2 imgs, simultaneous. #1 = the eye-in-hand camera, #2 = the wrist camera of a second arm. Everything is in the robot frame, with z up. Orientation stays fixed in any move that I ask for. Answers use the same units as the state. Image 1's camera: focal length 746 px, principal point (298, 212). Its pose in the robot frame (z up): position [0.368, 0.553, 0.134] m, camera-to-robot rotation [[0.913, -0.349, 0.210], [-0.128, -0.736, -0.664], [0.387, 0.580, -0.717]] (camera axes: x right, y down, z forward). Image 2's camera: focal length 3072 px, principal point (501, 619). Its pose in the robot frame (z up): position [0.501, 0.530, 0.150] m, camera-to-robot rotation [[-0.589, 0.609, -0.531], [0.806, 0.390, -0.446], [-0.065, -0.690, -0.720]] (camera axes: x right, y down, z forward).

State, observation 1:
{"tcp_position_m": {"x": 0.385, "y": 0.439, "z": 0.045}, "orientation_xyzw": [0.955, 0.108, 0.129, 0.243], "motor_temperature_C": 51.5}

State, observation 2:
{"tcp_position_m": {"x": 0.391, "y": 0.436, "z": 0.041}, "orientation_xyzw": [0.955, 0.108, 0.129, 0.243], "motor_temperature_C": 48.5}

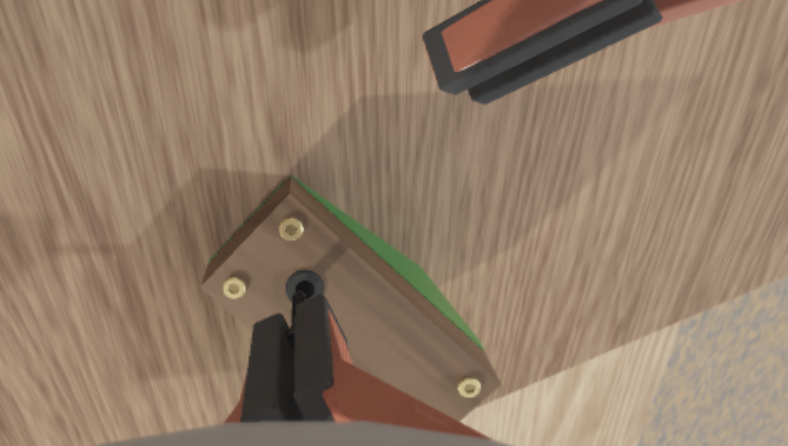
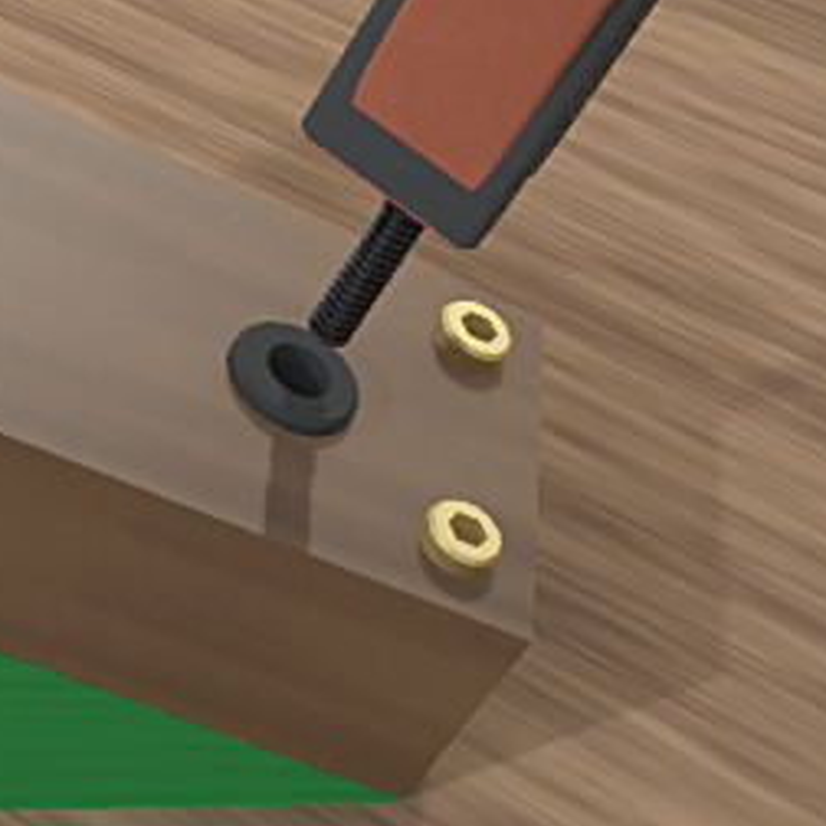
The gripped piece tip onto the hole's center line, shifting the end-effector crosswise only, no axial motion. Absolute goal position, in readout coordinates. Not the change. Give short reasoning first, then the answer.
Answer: Now at {"x": 0.391, "y": 0.436, "z": 0.041}
Move by {"x": 0.001, "y": 0.000, "z": 0.000}
x: 0.391 + 0.001 = 0.392
y: 0.436 + 0.000 = 0.436
z: 0.041 + 0.000 = 0.041
So: {"x": 0.392, "y": 0.436, "z": 0.041}
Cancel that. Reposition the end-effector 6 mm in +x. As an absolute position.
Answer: {"x": 0.397, "y": 0.436, "z": 0.041}
